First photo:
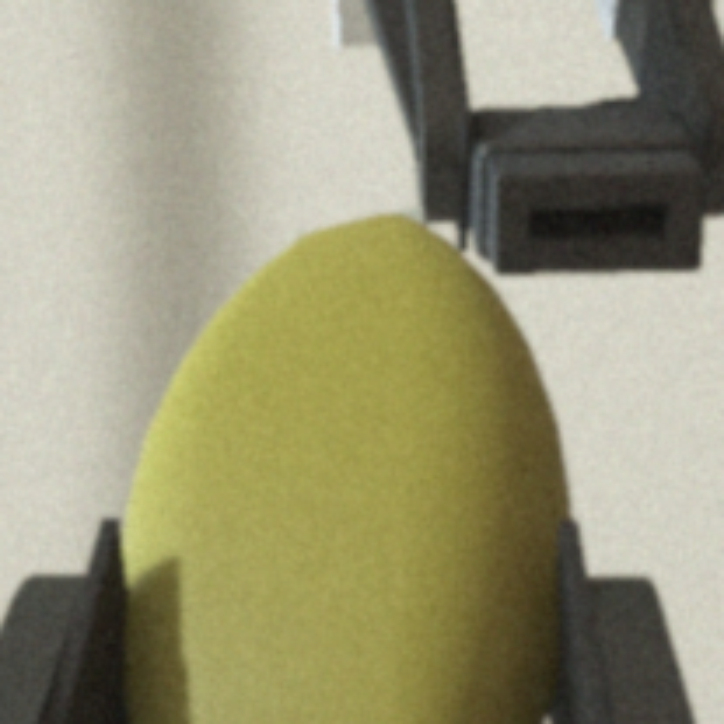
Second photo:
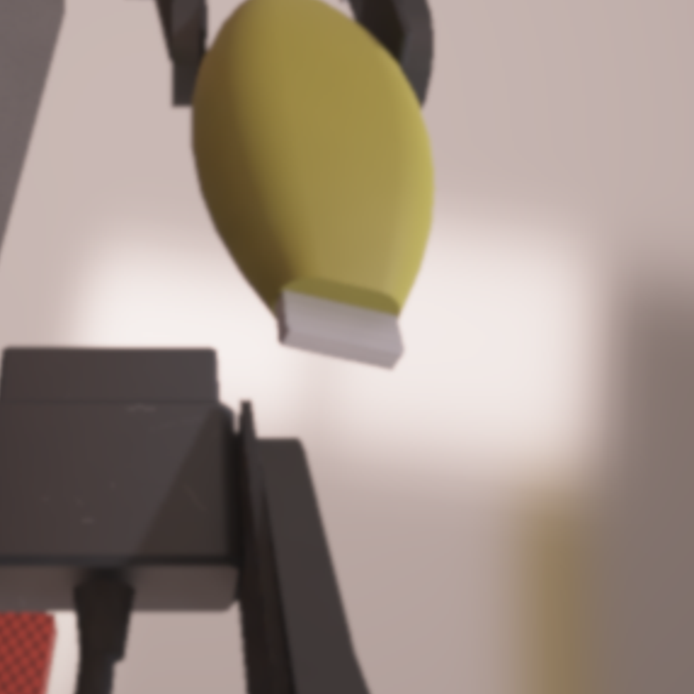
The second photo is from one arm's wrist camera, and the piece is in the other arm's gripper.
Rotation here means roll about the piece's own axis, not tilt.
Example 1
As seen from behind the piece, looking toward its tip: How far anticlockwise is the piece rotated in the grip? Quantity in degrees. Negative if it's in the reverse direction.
+16
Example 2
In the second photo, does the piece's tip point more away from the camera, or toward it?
Toward
